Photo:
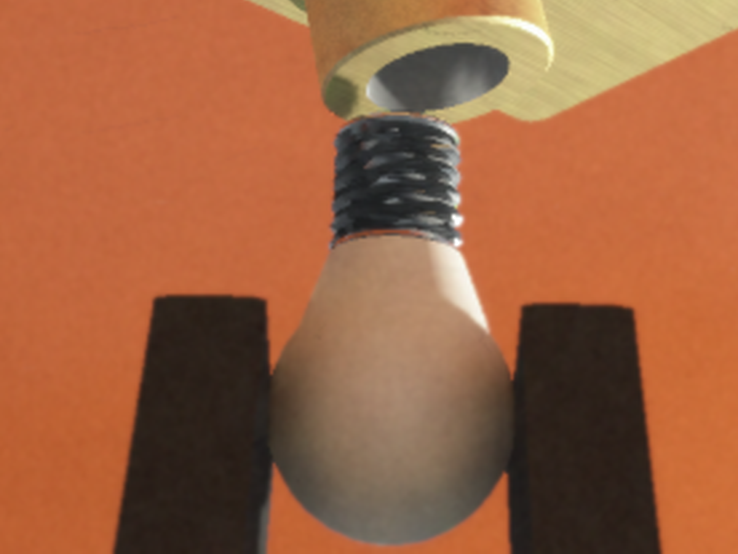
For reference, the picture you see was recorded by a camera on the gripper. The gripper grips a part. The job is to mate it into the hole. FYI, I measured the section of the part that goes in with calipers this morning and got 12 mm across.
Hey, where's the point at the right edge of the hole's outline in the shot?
(510, 63)

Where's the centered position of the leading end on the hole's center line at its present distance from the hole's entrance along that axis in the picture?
(445, 110)

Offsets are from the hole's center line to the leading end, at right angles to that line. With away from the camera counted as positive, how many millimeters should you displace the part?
-3.3 mm

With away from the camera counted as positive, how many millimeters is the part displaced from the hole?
3.3 mm

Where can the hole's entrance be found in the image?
(438, 78)

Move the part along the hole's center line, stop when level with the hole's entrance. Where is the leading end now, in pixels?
(391, 104)

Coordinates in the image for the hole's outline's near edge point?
(432, 46)

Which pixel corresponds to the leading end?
(397, 135)

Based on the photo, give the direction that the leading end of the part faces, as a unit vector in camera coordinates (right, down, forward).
[0.02, -0.85, 0.52]

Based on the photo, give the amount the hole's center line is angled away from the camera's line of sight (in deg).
65

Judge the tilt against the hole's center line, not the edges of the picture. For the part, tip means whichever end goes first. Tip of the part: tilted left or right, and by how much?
Right by 12°

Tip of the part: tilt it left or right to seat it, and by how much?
Left by 12°

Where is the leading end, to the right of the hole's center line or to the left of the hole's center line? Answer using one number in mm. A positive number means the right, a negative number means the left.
-4.8

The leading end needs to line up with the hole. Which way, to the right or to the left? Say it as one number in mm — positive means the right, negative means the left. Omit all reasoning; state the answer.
4.8

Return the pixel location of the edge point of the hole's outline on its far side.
(443, 108)

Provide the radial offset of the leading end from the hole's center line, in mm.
5.8
